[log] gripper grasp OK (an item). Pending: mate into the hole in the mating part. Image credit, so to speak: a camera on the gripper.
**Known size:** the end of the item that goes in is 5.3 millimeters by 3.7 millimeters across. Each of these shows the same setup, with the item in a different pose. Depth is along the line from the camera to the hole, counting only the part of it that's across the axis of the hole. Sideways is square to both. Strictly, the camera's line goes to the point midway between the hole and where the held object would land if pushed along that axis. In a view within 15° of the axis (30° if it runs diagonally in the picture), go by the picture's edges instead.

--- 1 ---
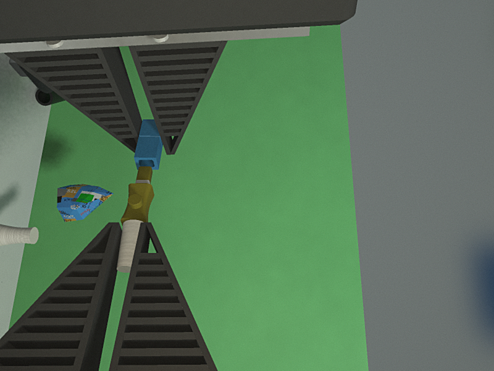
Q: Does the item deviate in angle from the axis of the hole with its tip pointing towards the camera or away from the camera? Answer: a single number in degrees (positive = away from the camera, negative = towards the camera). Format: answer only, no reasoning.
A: 0
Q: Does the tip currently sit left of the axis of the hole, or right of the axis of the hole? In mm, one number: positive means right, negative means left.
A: 0

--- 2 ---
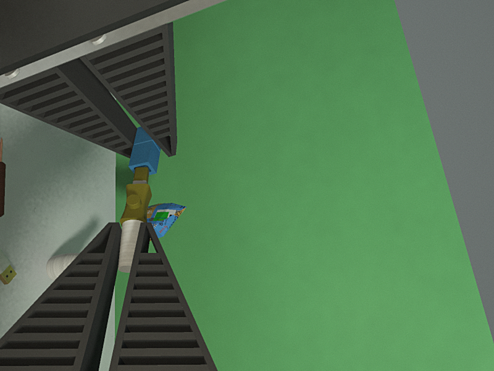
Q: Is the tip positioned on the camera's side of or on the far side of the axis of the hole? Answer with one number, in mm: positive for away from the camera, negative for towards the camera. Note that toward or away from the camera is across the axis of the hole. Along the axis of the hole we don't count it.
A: 0
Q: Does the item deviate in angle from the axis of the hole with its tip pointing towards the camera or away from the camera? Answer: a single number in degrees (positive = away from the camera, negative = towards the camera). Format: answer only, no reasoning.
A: 2
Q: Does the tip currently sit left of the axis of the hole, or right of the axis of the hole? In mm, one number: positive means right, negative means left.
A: 0

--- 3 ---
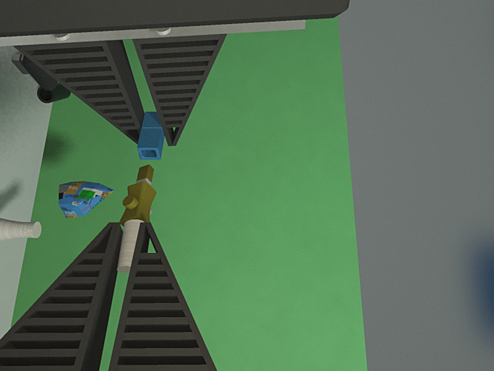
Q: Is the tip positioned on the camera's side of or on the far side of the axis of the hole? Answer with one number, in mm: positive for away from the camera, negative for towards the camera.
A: -2
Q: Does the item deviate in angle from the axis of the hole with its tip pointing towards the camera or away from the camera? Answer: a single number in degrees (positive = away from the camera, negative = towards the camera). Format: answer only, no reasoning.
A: -1
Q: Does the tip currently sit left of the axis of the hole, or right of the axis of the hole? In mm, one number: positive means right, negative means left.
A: 0

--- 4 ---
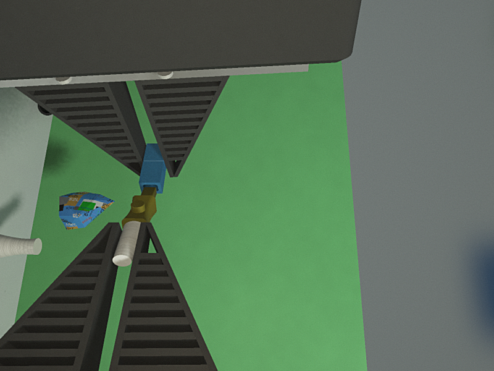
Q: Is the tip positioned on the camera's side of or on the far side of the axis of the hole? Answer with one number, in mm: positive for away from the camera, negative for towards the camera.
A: 0
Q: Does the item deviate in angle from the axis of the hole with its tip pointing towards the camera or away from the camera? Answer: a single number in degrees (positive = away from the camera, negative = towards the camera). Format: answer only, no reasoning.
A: 19
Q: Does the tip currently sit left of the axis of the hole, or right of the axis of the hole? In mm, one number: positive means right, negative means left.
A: 0

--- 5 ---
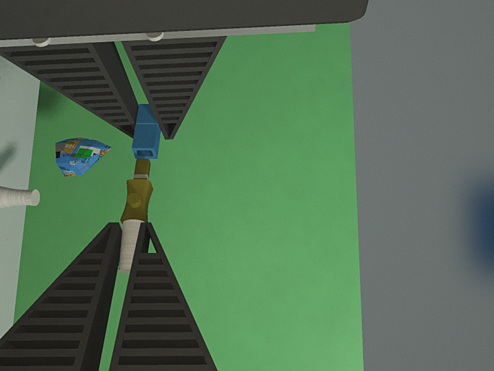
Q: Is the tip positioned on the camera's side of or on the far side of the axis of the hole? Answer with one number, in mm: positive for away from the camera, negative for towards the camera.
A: 0
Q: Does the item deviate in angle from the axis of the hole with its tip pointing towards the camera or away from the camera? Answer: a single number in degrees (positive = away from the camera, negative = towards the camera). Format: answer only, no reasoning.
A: 0
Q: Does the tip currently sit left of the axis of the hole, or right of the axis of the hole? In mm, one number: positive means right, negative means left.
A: 0

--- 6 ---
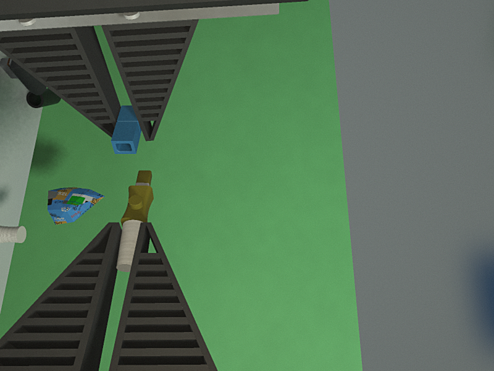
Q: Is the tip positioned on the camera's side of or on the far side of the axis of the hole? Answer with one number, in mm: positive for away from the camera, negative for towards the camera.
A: 3
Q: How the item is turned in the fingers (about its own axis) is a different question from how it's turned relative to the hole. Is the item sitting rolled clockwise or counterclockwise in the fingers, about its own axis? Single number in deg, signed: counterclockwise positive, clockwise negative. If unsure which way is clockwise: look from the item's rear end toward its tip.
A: -2
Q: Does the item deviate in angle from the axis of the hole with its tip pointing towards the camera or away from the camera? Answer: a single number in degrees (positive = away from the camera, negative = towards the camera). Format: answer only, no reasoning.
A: 3
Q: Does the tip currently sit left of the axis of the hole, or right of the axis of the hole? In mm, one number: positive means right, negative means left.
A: 11
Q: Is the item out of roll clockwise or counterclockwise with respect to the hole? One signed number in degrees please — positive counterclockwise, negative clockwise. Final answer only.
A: -2
